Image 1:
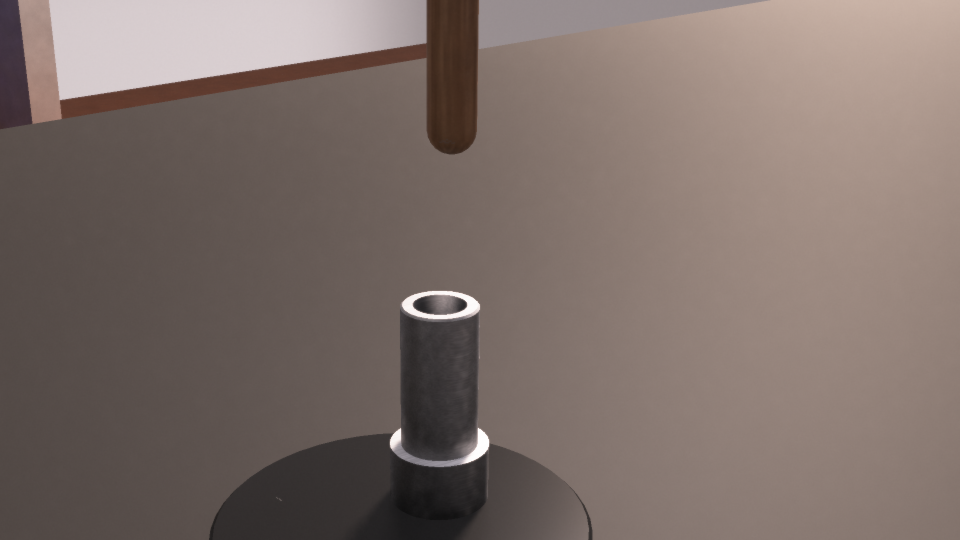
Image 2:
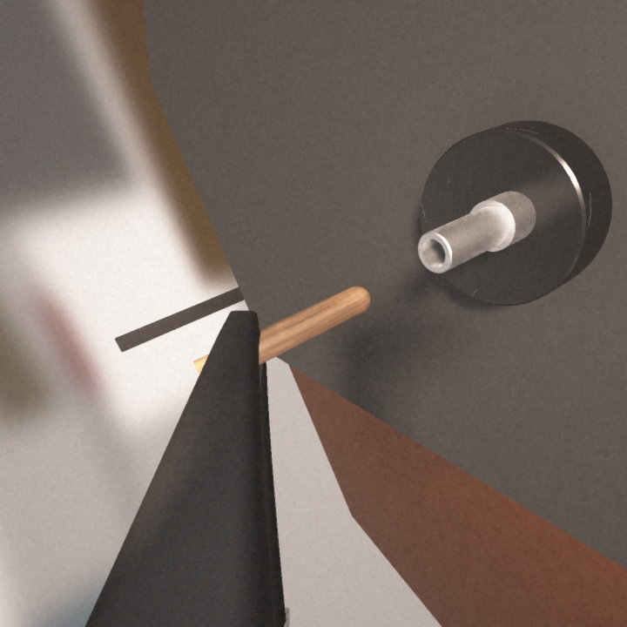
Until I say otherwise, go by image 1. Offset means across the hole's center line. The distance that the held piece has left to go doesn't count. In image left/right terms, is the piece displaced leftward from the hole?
No
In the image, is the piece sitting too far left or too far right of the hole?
Right
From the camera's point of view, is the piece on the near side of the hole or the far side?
The near side.
